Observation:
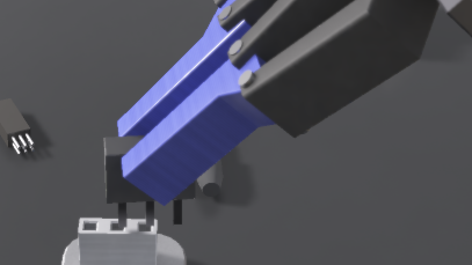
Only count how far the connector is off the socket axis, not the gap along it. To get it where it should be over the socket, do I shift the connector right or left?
left

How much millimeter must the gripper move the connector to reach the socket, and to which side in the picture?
9.4 mm to the left

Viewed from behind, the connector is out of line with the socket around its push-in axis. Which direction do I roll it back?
Clockwise

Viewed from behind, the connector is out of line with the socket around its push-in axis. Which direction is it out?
Counterclockwise

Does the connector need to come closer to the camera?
No.

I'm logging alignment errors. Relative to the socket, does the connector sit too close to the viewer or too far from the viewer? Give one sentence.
It sits too close to the viewer.

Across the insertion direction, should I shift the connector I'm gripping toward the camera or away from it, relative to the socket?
I should shift it away from the camera.
